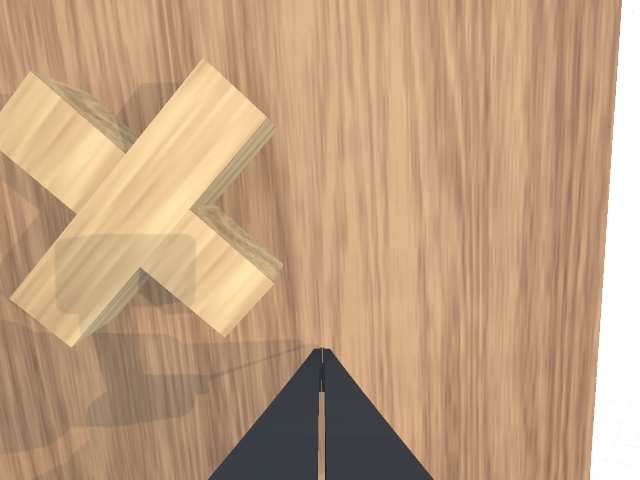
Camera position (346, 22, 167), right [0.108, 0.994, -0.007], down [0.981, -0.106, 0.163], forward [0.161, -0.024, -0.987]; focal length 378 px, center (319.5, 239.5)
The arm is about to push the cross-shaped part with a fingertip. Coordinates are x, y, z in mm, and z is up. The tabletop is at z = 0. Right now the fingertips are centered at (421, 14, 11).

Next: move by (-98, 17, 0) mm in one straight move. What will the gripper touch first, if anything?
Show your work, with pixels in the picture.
Path of the gripper's tip: (322, 351) to (339, 117)
Height above the table: 11 mm to 11 mm
Nothing is in the way.
Answer: Nothing
